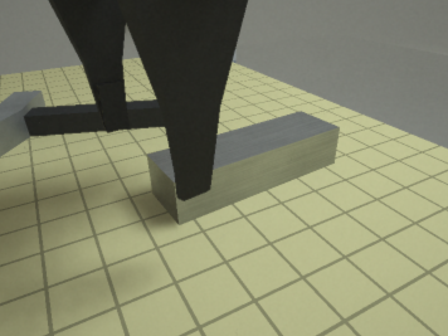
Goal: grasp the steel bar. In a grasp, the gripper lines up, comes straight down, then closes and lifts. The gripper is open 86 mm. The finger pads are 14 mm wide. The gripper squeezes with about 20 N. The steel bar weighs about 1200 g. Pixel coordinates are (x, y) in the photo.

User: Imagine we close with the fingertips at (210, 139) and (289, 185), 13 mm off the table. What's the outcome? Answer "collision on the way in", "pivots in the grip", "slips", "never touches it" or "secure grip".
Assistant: secure grip
